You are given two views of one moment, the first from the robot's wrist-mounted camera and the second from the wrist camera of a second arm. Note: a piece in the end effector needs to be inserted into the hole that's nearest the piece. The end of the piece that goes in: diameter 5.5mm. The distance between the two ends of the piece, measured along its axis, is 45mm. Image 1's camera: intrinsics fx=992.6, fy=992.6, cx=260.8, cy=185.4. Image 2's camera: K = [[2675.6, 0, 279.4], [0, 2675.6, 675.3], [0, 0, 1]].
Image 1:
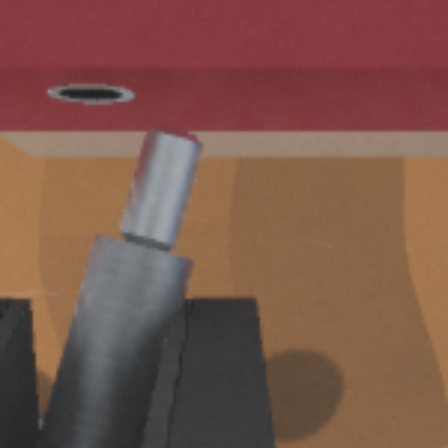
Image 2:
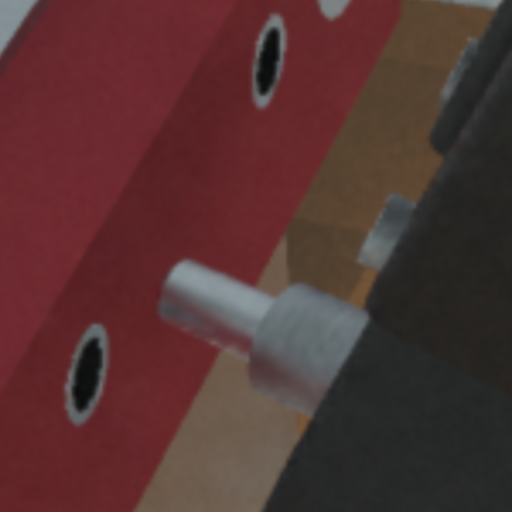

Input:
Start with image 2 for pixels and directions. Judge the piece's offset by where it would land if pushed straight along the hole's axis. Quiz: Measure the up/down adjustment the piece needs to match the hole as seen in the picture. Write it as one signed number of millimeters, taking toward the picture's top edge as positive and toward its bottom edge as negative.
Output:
-8 mm
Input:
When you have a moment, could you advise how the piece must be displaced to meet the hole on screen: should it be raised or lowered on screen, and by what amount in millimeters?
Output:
Lowered, 8 mm
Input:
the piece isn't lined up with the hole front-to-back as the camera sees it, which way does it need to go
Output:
forward, toward the camera
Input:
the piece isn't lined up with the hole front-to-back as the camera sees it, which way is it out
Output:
back, away from the camera
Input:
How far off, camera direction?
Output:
4 mm too far from the camera.
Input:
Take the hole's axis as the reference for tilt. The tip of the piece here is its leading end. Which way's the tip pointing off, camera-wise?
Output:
Away from the camera.
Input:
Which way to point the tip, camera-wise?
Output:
Toward the camera.
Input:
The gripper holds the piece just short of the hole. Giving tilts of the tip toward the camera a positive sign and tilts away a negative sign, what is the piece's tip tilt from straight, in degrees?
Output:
-10°
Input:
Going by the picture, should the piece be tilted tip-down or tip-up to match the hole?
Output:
tip-down
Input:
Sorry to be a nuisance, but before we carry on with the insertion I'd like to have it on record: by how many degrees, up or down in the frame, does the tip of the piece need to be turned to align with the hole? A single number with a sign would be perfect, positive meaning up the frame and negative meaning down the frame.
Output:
-11°
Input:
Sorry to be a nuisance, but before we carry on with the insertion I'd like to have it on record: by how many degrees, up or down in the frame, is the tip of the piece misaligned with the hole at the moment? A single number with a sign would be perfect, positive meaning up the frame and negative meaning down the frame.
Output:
+11°
